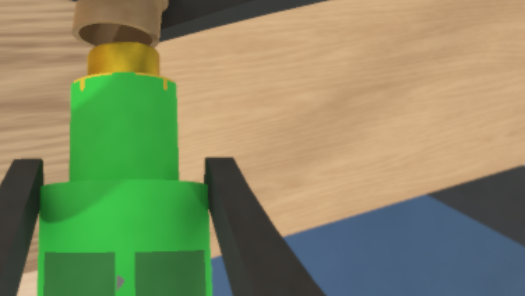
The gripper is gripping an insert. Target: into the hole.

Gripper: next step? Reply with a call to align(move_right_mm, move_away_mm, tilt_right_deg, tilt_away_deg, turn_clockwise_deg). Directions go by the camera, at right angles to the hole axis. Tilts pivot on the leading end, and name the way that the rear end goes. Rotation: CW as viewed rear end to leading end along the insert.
align(-2.7, -0.5, -6, -1, 0)
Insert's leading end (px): (123, 53)
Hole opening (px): (115, 37)
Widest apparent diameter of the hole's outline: 74 px
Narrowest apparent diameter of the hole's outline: 26 px
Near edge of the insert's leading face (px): (125, 41)
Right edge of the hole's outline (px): (152, 42)
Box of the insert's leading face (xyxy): [89, 41, 157, 63]
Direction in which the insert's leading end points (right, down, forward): [-0.01, -0.97, 0.24]
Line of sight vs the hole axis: 69°
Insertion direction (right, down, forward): [0.10, -0.96, 0.25]
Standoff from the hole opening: 4.0 mm
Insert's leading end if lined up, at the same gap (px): (113, 51)
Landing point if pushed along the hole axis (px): (125, 39)
